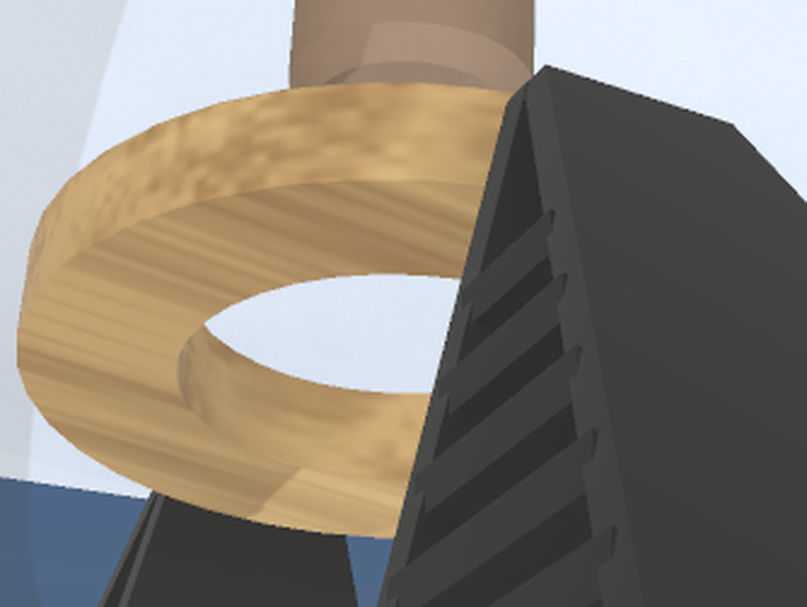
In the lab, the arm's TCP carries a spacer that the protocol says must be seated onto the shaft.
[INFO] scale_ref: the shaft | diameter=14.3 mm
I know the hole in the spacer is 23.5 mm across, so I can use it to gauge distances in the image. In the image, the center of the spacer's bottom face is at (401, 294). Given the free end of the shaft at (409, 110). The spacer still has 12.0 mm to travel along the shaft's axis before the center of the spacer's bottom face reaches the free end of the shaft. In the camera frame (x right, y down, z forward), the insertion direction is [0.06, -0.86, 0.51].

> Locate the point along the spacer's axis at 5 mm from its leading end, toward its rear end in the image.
(399, 377)

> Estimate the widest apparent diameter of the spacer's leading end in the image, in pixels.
748

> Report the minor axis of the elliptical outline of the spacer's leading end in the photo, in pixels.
373

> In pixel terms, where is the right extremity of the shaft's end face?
(505, 115)

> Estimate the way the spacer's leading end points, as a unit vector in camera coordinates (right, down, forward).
[0.04, -0.80, 0.59]

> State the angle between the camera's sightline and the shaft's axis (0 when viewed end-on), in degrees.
60.9

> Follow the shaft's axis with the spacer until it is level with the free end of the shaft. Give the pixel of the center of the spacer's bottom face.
(410, 101)

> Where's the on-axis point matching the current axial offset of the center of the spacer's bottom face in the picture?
(400, 301)

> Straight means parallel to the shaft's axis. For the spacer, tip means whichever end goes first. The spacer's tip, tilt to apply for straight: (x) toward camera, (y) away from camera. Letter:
x

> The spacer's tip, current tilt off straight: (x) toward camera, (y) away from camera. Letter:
y

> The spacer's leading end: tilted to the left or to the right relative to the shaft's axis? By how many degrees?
1.4° left

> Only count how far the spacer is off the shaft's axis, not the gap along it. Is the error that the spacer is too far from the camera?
No

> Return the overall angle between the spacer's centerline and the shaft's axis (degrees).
5.9
